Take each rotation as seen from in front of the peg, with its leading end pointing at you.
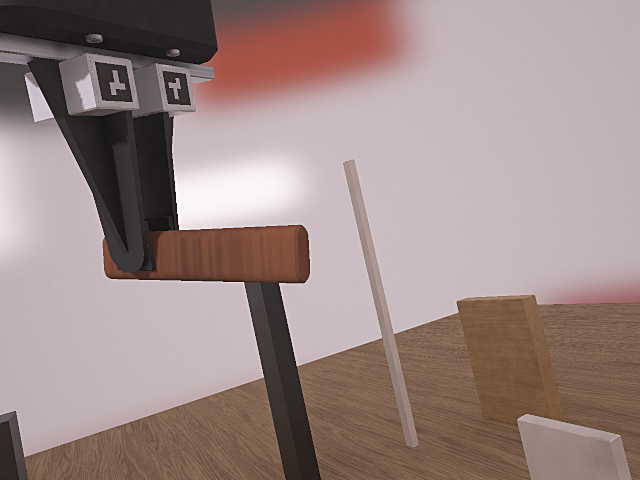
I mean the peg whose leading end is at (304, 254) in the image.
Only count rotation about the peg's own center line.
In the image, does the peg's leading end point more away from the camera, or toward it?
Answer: Toward

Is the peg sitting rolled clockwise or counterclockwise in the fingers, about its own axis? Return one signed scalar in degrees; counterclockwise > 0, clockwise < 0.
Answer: -9
